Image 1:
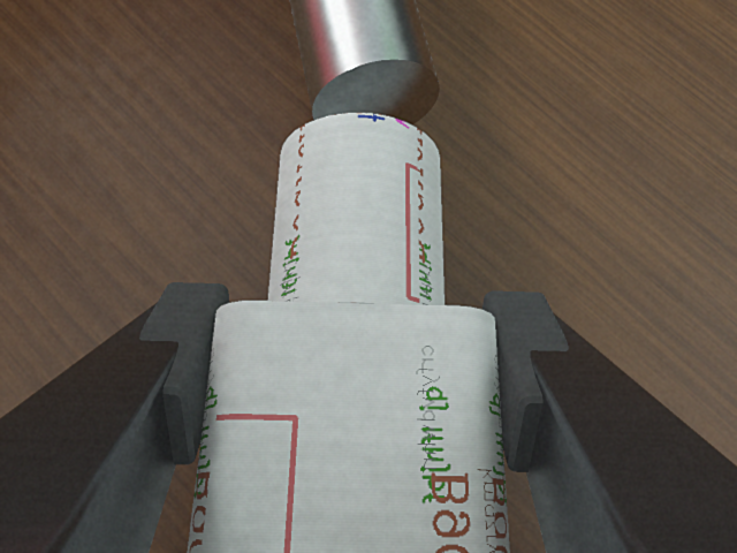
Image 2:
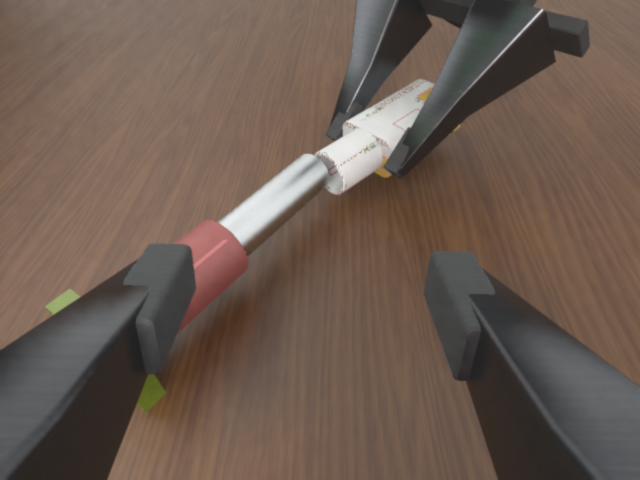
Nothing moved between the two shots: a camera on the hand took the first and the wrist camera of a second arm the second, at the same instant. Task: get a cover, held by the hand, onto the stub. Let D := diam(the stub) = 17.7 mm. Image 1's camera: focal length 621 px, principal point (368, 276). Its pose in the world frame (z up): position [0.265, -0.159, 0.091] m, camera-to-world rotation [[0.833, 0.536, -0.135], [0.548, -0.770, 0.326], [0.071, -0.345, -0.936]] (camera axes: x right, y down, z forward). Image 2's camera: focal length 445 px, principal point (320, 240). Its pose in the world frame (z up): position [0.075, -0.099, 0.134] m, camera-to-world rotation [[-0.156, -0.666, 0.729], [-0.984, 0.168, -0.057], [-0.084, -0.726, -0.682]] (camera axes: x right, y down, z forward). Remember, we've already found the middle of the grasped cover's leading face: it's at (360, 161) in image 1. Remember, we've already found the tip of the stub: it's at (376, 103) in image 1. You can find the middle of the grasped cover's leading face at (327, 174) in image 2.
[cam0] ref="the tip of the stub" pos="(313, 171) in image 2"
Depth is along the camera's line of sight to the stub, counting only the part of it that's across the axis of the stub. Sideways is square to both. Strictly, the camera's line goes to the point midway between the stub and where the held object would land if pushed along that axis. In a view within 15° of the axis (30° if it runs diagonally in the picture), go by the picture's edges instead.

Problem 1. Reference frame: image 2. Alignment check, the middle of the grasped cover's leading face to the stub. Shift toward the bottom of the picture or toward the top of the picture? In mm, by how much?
5.2 mm up
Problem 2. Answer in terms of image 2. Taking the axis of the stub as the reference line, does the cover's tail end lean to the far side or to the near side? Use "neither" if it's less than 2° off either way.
near side
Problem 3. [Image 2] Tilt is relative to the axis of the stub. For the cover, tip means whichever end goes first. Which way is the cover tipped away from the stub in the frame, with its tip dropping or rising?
rising
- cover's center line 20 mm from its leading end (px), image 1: (356, 296)
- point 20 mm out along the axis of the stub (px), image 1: (408, 236)
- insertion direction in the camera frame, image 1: [-0.20, -0.92, 0.33]
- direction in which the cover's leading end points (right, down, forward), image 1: [0.02, -0.92, 0.39]
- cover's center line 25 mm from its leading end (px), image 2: (365, 149)
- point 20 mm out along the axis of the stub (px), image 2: (338, 150)
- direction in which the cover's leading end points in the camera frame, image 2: [-0.75, 0.53, -0.40]
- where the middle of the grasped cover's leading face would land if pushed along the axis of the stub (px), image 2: (319, 181)
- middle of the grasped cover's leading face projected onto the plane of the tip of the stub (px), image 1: (351, 124)
